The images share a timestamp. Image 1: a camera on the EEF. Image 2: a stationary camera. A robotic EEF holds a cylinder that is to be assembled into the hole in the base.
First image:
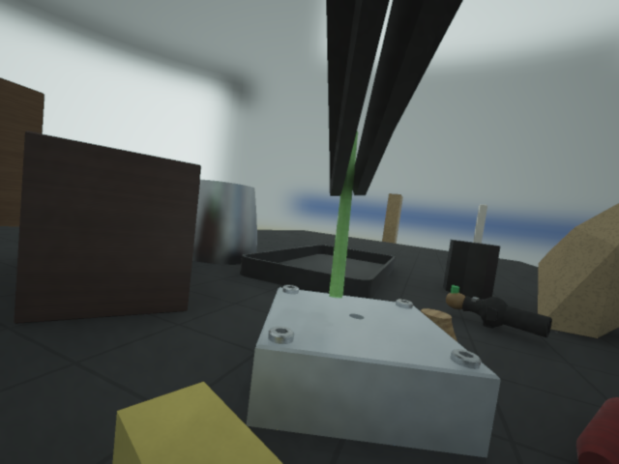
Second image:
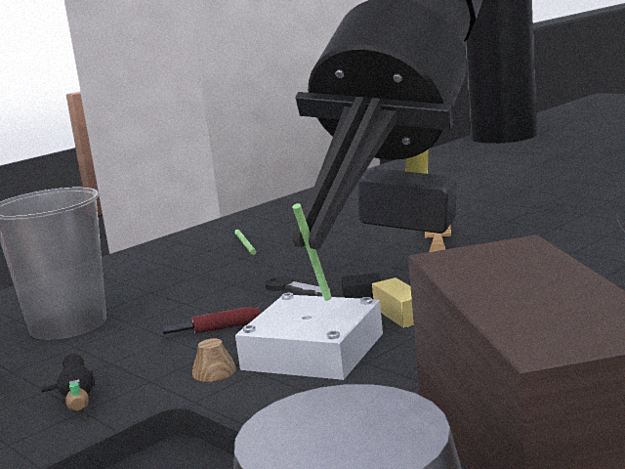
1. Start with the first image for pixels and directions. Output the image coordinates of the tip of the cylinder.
(335, 297)
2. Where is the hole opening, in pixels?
(356, 316)
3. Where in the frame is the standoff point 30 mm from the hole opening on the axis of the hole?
(368, 228)
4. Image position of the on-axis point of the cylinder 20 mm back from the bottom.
(341, 235)
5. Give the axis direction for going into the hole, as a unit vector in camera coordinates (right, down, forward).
[-0.12, 0.99, 0.07]
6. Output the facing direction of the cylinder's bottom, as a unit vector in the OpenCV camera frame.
[-0.14, 0.95, -0.29]
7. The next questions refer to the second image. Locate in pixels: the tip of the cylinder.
(327, 298)
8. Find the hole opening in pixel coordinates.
(306, 317)
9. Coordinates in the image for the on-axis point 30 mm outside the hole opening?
(300, 263)
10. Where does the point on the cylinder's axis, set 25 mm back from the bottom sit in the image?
(315, 261)
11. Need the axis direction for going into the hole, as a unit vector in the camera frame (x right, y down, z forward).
[0.11, 0.95, 0.28]
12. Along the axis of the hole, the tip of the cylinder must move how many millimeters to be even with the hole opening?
8.0 mm
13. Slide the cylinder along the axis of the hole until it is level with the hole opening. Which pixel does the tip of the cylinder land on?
(329, 312)
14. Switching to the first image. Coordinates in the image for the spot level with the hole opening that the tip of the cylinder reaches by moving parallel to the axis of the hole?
(332, 322)
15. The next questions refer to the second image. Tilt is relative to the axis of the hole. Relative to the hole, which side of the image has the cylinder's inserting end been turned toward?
Right
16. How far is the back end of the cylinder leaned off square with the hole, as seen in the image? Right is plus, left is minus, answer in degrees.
-10°
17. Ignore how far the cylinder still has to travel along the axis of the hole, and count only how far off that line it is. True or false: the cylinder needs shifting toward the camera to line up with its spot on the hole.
True
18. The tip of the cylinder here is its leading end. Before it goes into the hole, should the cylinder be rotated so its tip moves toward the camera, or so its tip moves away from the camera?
It should be rotated so its tip moves toward the camera.
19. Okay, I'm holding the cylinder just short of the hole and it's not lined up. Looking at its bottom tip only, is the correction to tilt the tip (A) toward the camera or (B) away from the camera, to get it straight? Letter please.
A
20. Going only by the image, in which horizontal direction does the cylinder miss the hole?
Rightward
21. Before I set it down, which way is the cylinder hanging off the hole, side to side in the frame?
Right
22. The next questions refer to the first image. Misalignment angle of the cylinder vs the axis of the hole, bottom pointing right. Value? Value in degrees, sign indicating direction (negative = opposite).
3
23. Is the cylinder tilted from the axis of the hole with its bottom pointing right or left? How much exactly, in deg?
3° right
